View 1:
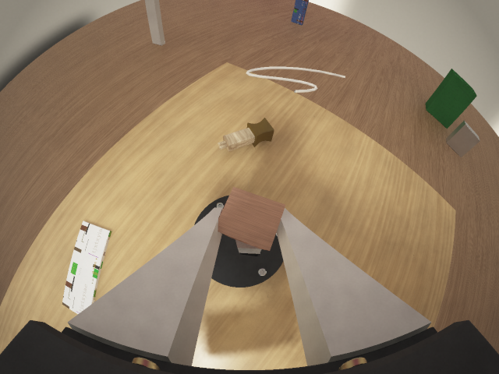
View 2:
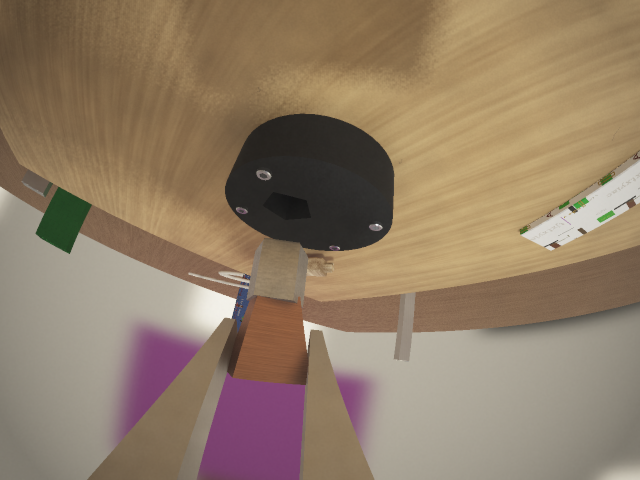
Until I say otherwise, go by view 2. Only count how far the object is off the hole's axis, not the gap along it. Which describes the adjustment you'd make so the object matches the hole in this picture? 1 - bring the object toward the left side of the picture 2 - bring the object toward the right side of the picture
1
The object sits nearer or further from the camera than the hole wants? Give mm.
Nearer, 2 mm.
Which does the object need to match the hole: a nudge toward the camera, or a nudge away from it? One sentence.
It needs a nudge away from the camera.
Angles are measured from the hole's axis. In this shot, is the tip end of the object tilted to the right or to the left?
It's tilted to the left.
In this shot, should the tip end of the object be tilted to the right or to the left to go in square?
It should be tilted to the right.
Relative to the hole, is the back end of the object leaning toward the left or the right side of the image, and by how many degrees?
Toward the right side, 5 degrees
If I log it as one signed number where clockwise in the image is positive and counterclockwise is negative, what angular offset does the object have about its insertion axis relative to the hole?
-4°
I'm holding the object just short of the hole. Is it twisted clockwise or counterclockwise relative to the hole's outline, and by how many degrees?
Counterclockwise, 4 degrees.
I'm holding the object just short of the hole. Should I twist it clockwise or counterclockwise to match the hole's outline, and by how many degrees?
Clockwise, 4 degrees.
